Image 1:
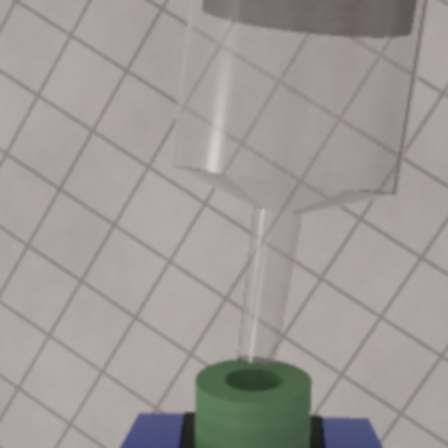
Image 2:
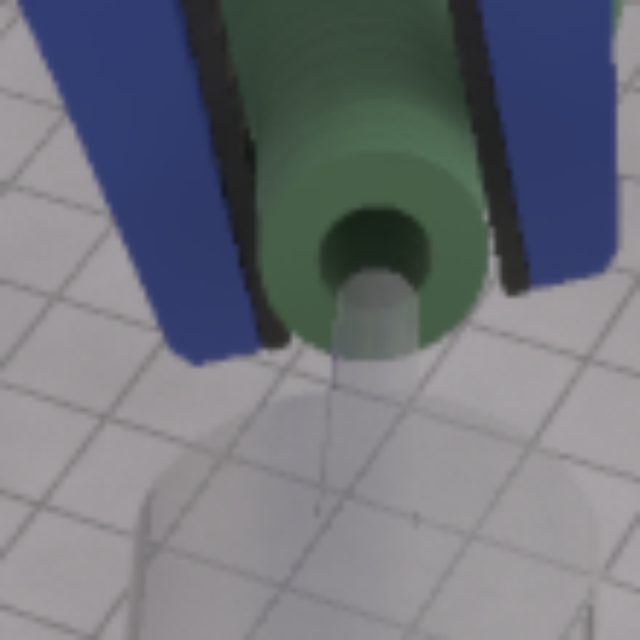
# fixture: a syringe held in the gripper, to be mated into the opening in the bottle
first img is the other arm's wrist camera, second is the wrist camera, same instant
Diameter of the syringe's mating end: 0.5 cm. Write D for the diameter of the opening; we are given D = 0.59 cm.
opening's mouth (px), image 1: (253, 379)
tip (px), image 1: (256, 359)
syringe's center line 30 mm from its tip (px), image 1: (300, 59)
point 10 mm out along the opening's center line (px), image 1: (255, 286)
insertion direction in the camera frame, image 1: [0.02, 0.93, 0.38]
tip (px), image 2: (376, 299)
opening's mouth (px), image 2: (375, 258)
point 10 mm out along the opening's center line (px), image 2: (384, 357)
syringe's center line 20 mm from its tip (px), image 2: (364, 589)
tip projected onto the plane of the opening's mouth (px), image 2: (375, 283)
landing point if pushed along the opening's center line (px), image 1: (256, 374)
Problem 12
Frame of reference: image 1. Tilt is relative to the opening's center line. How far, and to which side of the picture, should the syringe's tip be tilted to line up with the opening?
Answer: 7° to the right
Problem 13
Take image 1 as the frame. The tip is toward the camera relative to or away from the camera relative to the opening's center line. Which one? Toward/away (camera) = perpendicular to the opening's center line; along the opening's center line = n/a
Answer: away
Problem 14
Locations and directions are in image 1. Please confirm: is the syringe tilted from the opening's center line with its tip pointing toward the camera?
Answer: yes
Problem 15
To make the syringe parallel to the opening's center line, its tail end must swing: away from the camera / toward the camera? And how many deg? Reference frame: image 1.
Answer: toward, 12°
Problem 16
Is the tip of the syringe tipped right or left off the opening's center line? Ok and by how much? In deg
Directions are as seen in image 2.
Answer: right, 6°
